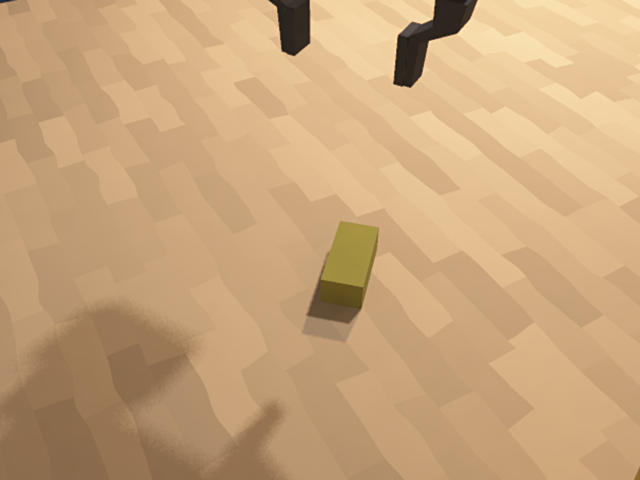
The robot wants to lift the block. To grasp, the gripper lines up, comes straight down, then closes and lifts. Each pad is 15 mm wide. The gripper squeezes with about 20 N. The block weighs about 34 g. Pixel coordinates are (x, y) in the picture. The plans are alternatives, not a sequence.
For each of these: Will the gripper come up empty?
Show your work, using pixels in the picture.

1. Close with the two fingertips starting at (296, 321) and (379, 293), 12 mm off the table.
Way in: clear.
The fingers overlap it by 10 mm from their tips.
They only catch its edge, so the first finger pushes it aside.
Answer: Yes.

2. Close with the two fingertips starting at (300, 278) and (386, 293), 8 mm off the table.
Way in: clear.
The fingers overlap it by 15 mm from their tips.
Width at the pads: 28 mm
Once gripped, the pads press on it head-on.
Weight: about 34 g
Center of mass: (350, 263), 19 mm horizontally from the middle of where it's gripped
The pads can hold that.
Answer: No.
